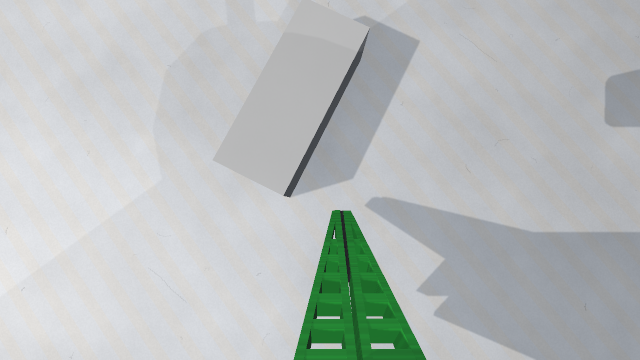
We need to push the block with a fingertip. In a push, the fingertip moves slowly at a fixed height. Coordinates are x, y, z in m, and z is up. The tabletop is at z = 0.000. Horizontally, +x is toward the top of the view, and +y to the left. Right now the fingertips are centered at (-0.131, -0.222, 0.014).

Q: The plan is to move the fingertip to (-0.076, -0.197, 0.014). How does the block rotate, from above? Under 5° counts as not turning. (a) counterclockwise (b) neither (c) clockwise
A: c

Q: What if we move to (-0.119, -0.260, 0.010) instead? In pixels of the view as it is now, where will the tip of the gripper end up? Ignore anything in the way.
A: (421, 185)
